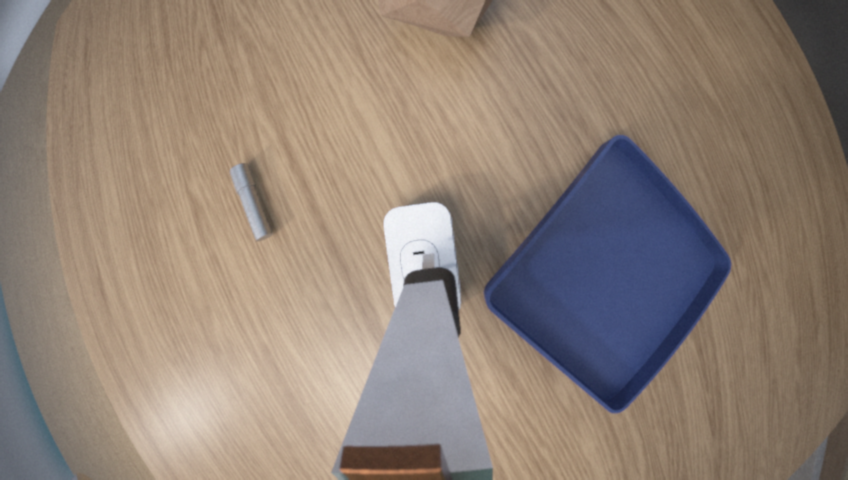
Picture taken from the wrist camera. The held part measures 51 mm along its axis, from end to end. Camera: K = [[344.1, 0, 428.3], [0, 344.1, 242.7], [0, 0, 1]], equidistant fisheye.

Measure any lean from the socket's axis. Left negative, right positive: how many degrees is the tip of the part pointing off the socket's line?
-5°
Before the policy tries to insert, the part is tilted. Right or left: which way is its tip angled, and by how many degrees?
Left, 5 degrees
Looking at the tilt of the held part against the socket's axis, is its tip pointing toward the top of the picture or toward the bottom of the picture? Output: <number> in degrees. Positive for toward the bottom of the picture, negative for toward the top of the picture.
-29
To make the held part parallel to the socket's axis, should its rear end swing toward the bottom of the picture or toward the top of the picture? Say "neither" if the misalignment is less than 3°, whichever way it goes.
up
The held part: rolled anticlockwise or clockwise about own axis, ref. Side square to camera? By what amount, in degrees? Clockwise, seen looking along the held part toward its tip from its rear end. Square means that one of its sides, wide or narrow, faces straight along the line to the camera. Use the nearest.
anticlockwise, 8°
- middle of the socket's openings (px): (420, 264)
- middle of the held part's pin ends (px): (430, 264)
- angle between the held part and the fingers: 0°
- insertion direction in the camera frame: [0.10, -0.04, 0.99]
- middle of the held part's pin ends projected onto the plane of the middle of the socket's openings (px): (431, 263)
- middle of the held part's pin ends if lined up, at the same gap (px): (418, 265)
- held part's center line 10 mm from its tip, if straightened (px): (428, 266)
